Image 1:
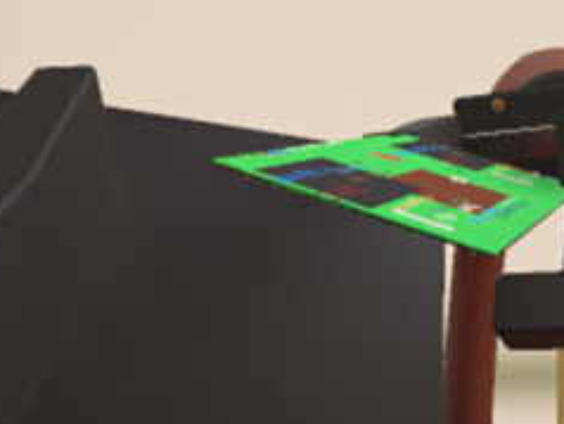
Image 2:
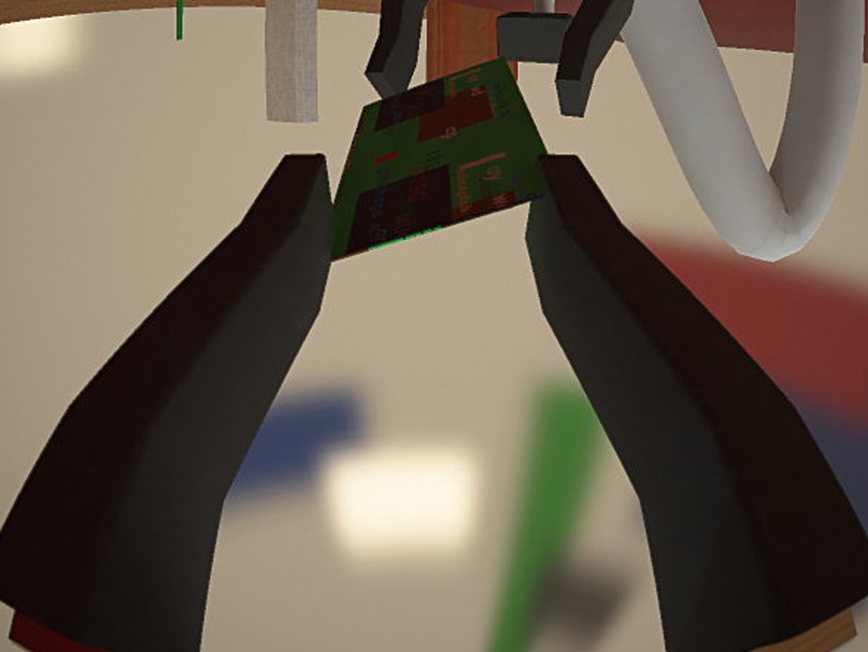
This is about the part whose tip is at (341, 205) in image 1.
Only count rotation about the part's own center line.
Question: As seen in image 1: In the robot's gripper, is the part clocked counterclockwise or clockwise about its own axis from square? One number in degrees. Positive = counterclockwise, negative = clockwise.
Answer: -21
